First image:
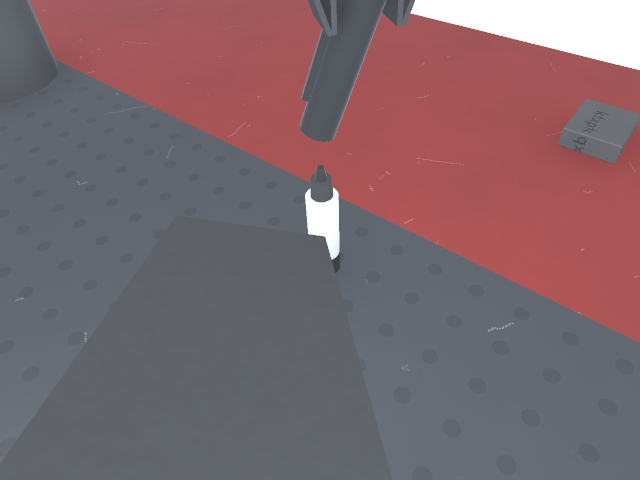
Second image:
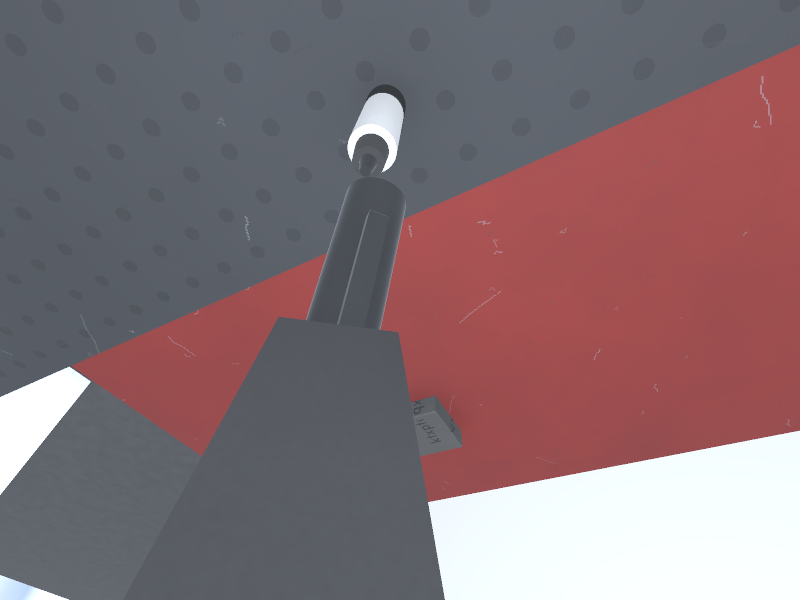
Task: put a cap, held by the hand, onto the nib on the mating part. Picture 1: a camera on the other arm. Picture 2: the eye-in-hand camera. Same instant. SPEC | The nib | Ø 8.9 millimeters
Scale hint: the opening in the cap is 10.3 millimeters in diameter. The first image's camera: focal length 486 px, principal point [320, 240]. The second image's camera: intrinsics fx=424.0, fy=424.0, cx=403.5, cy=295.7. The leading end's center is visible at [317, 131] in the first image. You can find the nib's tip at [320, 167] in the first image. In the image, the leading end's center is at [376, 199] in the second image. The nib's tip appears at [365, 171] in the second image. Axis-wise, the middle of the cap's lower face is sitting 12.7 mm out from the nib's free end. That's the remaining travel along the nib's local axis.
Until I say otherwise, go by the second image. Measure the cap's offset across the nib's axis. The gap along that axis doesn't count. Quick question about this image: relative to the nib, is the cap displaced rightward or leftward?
It's displaced rightward.
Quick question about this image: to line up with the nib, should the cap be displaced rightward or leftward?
It should be displaced leftward.
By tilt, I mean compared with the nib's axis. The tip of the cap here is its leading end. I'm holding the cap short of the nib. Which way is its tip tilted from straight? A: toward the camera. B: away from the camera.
A
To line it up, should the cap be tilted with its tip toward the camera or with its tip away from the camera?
Tilt it 19.5° with its tip away from the camera.
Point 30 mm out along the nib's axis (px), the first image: [316, 92]
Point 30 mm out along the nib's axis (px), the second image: [344, 237]
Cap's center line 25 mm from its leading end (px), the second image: [350, 297]
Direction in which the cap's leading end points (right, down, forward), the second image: [0.15, -0.84, 0.53]
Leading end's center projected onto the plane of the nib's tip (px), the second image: [382, 175]
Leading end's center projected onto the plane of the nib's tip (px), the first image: [318, 160]
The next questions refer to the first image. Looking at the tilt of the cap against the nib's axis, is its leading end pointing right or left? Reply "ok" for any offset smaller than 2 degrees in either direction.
Left
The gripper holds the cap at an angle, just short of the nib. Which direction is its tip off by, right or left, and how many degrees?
Left, 19.4 degrees
